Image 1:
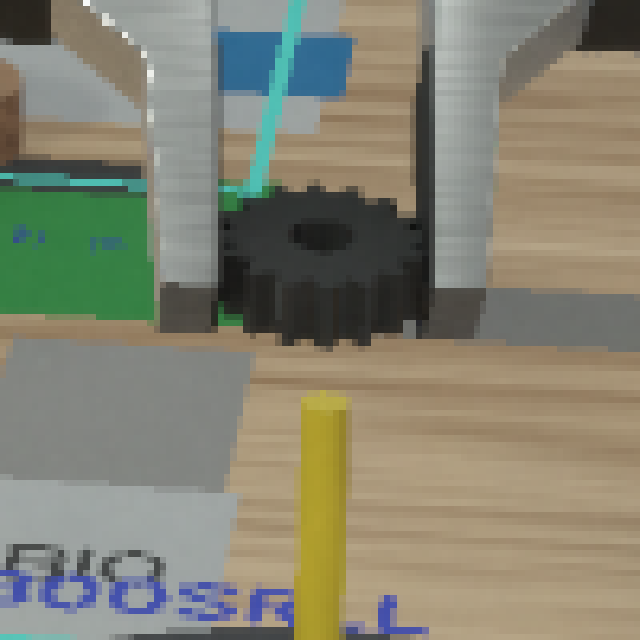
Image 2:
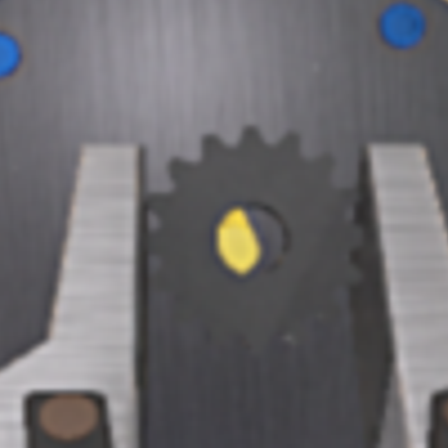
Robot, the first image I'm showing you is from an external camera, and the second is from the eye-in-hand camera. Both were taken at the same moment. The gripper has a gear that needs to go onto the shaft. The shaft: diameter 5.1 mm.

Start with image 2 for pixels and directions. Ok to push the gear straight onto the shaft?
No. Swing the gear's rear end 8° toward the bottom of the picture, pivoting on its leading end. Shift the gear 1 mm left and 3 mm toward the bottom of the picture. Then slide it straight on.
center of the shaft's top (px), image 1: (325, 401)
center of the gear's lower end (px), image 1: (319, 295)
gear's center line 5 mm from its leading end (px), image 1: (321, 253)
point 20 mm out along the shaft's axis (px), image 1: (331, 223)
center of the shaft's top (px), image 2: (233, 250)
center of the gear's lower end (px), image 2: (250, 240)
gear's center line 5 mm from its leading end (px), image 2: (253, 239)
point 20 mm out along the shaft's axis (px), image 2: (242, 275)
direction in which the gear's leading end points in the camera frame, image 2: [-0.03, 0.01, 1.00]
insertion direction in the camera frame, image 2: [-0.03, -0.13, 0.99]
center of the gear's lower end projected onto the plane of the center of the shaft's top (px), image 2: (244, 227)
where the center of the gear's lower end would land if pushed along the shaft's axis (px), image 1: (315, 411)
